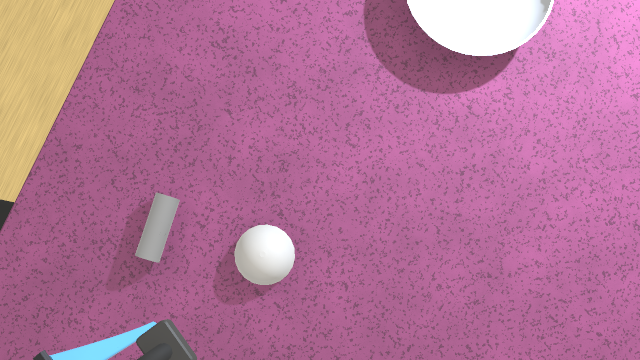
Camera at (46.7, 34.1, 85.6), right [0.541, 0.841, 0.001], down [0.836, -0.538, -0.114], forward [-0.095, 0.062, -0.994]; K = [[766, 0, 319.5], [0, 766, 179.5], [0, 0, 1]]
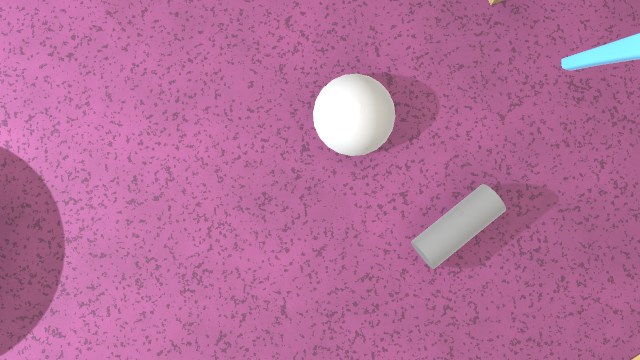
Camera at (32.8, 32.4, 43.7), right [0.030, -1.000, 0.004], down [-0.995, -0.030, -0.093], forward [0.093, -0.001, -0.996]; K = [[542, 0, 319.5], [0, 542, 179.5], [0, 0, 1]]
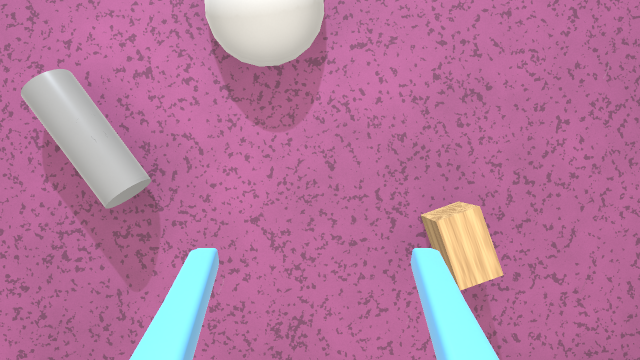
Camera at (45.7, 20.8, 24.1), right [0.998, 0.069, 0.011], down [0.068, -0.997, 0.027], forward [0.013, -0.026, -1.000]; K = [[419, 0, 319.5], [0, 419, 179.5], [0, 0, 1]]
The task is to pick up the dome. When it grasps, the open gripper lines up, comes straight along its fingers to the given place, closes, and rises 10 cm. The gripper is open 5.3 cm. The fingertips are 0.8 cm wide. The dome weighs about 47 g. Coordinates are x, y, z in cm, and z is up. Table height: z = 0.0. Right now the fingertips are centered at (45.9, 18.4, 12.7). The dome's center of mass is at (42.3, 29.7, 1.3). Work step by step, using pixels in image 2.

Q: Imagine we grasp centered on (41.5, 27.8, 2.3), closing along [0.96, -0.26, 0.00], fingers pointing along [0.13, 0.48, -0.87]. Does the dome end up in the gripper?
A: Open fingertips: (371, 152) and (390, 87)
Their height above the table: 2.3 cm
Way in: clear.
The fingers overlap it by 0.3 cm from their tips.
They meet a corner or a slope.
That's too steep for friction to hold.
Answer: No
